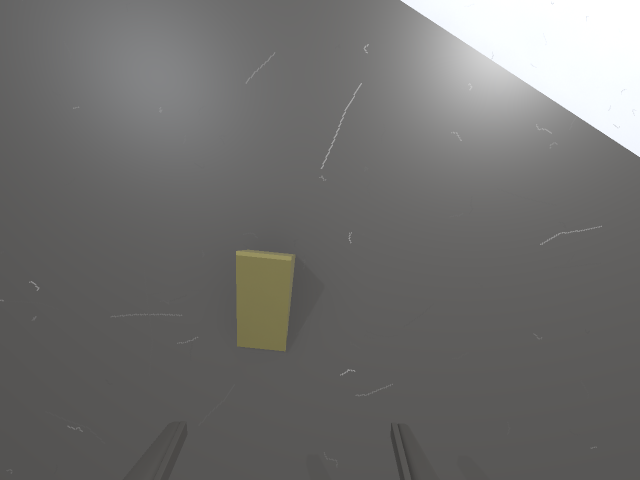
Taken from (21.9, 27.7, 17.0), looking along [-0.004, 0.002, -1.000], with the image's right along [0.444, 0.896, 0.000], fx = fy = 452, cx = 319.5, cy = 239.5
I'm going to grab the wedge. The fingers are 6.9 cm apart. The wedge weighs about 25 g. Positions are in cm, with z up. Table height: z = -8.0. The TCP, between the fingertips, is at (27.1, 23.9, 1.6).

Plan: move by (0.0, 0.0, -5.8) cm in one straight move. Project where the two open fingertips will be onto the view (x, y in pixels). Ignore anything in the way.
(223, 376) and (371, 377)

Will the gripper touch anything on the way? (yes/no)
no

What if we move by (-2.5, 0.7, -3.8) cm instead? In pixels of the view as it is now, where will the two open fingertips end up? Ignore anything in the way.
(202, 329) and (364, 331)

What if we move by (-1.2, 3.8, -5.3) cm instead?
(284, 319) and (435, 320)

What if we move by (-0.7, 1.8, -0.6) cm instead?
(230, 379) and (426, 380)

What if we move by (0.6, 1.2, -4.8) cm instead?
(249, 382) and (404, 383)

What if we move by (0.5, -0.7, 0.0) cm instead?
(173, 449) and (377, 450)

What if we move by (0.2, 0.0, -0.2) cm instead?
(191, 429) and (392, 431)

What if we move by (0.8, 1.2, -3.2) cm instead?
(245, 400) and (413, 401)
